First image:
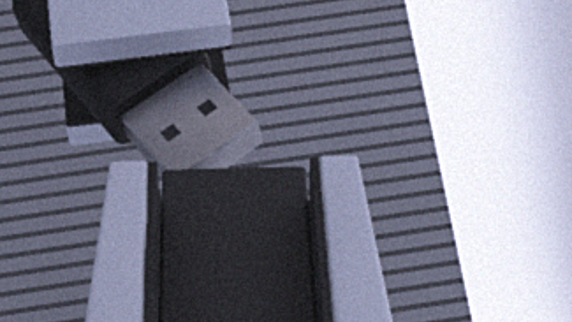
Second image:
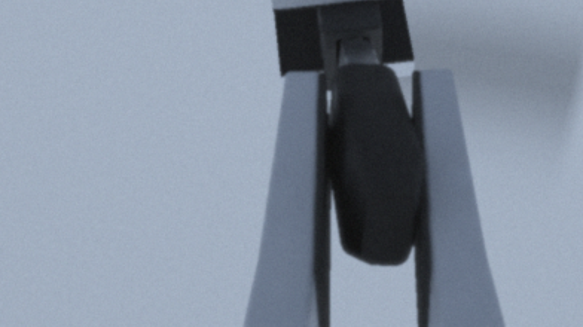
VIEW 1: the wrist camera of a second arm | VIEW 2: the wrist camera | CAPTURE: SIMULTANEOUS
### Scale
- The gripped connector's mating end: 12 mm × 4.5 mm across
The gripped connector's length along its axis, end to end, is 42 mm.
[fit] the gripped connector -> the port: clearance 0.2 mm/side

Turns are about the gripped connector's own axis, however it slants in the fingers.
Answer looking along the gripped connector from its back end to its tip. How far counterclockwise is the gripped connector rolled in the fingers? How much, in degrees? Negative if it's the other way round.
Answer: -7
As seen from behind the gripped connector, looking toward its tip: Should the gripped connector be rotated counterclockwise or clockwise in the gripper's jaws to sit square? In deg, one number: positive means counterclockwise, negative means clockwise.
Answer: 7
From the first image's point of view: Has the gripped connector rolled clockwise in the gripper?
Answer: No
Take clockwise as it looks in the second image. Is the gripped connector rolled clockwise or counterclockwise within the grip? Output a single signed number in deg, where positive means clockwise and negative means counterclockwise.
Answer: 7
